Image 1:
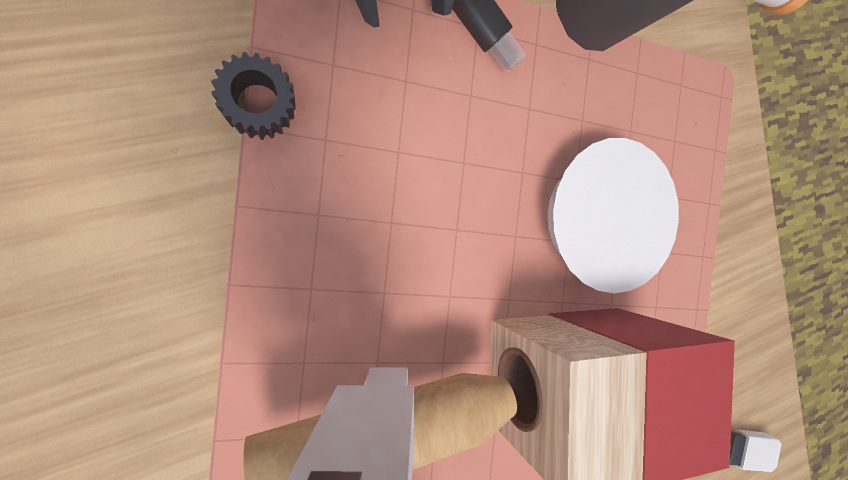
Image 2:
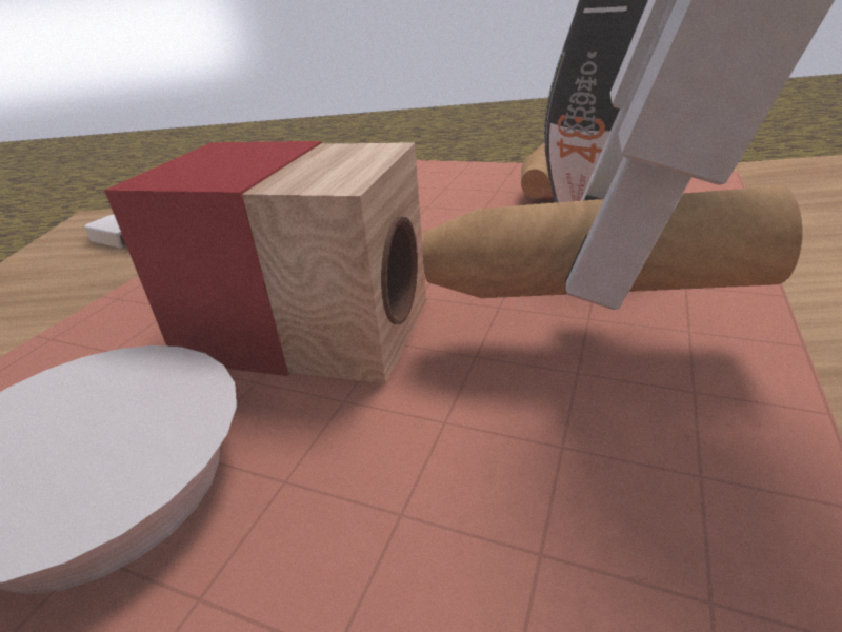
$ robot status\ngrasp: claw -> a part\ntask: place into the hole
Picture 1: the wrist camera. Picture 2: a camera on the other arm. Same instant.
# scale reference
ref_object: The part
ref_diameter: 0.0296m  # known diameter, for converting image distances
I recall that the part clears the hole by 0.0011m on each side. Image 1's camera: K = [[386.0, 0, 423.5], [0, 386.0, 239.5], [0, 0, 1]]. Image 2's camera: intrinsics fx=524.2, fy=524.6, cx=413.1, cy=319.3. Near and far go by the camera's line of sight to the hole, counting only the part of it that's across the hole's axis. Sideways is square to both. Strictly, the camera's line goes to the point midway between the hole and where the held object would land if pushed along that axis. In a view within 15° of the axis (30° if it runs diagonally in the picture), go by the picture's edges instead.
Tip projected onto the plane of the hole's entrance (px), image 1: [523, 393]
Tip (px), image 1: [506, 395]
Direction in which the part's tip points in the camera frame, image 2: [-0.98, 0.04, 0.18]
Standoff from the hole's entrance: 8.9 mm
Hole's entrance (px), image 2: [403, 271]

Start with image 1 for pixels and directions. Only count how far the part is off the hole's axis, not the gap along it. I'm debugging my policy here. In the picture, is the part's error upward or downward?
Downward

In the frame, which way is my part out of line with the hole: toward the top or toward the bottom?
bottom
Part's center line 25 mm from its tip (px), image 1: [456, 412]
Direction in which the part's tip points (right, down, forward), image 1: [0.93, -0.15, 0.33]
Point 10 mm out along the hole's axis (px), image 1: [497, 391]

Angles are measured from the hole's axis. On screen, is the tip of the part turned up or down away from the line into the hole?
up

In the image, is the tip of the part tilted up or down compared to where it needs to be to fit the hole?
up
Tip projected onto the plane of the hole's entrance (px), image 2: [401, 256]
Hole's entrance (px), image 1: [516, 388]

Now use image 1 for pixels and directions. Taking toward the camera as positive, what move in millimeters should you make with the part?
-5.3 mm

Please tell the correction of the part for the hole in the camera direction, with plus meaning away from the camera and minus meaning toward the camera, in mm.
+5.3 mm
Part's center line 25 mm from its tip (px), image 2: [501, 252]
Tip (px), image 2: [426, 257]
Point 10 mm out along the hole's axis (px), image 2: [431, 272]
